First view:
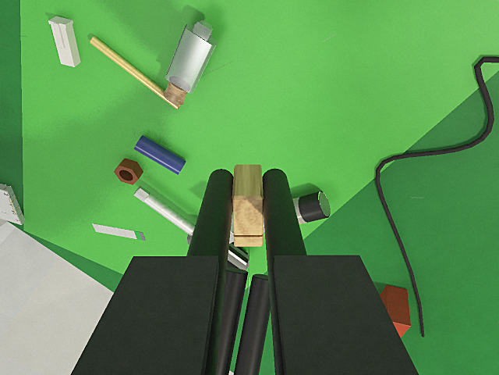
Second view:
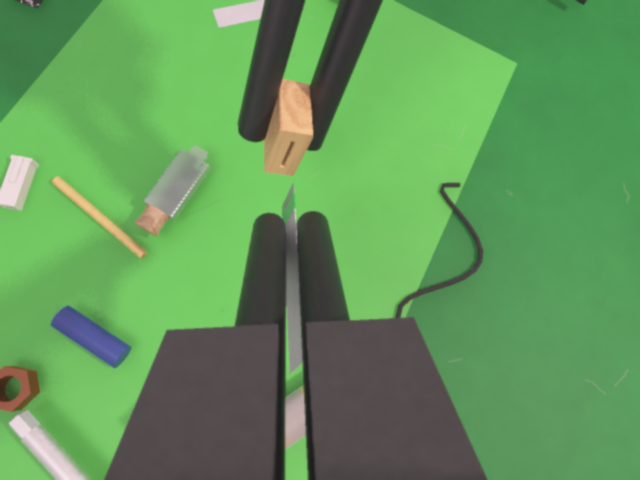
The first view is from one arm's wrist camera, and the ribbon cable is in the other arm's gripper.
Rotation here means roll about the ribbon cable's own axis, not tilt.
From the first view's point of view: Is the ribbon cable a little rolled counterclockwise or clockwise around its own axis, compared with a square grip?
counterclockwise
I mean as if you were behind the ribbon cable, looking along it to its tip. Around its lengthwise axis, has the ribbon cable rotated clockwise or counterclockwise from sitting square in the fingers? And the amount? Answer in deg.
18° clockwise
